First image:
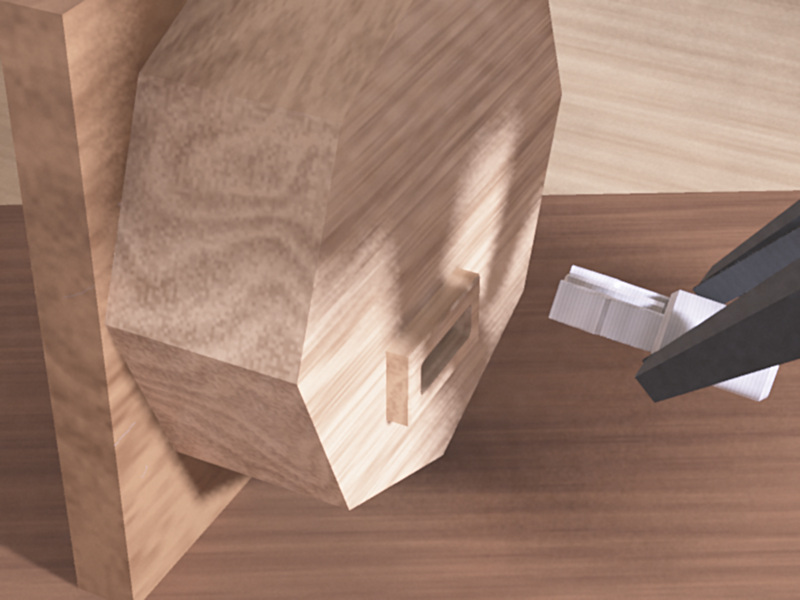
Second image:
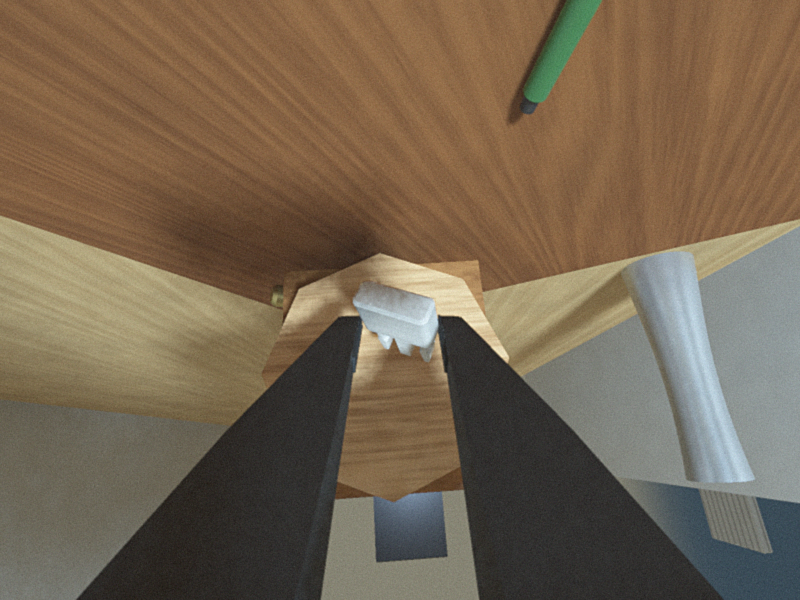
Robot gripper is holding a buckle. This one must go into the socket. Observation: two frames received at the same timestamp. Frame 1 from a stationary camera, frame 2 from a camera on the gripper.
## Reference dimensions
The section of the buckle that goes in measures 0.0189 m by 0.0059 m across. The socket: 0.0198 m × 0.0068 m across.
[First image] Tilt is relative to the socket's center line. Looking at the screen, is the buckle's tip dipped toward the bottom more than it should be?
No
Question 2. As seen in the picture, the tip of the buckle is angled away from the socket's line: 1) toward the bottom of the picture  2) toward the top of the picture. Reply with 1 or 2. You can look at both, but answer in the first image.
2
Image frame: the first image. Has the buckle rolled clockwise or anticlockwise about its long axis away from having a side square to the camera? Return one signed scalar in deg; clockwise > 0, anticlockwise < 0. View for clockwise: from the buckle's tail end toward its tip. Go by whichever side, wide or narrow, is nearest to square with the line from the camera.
-11
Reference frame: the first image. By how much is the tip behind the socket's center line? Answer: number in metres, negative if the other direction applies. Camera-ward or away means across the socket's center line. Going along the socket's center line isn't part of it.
-0.0107
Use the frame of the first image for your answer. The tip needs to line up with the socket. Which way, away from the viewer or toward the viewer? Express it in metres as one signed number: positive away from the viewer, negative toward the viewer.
0.0107
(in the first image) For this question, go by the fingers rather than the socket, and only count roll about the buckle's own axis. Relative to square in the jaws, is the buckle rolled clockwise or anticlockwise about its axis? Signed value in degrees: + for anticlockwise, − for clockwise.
-22
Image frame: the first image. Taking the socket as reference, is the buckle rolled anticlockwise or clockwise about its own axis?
Clockwise
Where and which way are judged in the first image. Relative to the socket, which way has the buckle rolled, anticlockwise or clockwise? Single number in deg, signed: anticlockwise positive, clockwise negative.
-25
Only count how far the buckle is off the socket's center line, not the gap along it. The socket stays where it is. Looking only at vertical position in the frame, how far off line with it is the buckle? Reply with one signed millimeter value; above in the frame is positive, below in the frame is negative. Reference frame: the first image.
+14.0 mm
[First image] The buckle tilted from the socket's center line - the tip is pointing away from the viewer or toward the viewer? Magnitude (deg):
13° toward
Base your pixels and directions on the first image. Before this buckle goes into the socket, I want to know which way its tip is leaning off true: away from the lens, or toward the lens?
Toward the lens
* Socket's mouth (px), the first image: (446, 349)
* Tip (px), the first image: (561, 290)
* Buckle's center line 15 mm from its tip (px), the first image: (653, 322)
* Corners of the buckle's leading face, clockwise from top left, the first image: (573, 265), (562, 299), (548, 318), (560, 281)
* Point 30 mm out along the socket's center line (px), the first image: (616, 399)
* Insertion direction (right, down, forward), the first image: [-0.89, -0.25, 0.37]
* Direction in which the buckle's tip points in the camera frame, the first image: [-0.93, -0.32, 0.15]
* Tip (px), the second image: (409, 347)
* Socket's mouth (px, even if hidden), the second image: (404, 315)
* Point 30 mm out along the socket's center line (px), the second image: (405, 289)
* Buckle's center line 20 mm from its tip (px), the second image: (400, 322)
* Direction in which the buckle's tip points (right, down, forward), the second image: [0.15, 0.48, 0.86]
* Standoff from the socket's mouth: 0.0195 m
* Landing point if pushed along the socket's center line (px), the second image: (407, 358)
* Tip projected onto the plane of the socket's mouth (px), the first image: (448, 260)
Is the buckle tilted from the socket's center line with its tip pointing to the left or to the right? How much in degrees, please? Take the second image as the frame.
9° right
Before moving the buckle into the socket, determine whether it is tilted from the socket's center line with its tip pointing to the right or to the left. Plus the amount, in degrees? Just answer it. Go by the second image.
9° right
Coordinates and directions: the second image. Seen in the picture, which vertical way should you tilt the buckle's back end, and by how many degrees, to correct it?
Down, 10°
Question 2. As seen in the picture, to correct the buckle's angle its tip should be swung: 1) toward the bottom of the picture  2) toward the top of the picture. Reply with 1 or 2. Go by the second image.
2
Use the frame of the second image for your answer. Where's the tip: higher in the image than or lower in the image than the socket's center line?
Lower
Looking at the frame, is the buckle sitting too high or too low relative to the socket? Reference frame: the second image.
Too low
